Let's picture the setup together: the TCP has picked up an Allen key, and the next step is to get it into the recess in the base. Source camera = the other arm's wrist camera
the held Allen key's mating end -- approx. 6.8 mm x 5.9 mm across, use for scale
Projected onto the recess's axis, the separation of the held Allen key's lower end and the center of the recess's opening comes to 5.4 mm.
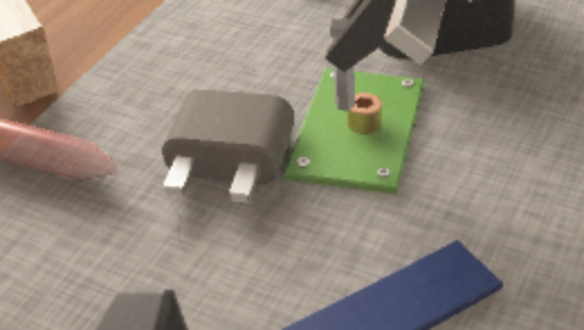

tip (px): (344, 105)
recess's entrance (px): (364, 102)
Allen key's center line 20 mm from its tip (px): (343, 56)
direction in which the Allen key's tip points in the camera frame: [0.03, 0.75, 0.66]
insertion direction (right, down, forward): [0.03, 0.75, 0.66]
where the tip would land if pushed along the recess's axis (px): (344, 118)
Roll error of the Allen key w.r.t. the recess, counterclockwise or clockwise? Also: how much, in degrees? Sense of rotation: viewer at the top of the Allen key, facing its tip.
Unclear from this view: probably between 26.0 degrees clockwise and 18.0 degrees counterclockwise. A closer look or another angle would help.
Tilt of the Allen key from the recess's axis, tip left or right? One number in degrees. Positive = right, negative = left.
0.0
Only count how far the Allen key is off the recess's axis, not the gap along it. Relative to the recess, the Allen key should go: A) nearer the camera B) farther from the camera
B
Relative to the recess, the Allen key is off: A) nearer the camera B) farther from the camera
A
